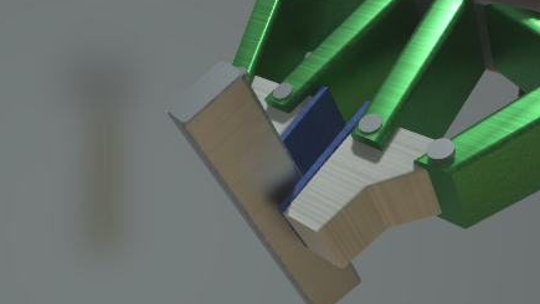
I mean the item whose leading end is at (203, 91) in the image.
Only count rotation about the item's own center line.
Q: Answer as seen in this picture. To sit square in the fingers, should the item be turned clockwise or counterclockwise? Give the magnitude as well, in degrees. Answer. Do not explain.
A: 9° counterclockwise
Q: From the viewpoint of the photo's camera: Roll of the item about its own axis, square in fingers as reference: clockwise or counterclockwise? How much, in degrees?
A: 9° clockwise
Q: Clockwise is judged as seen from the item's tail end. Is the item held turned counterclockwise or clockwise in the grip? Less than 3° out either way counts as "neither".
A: counterclockwise
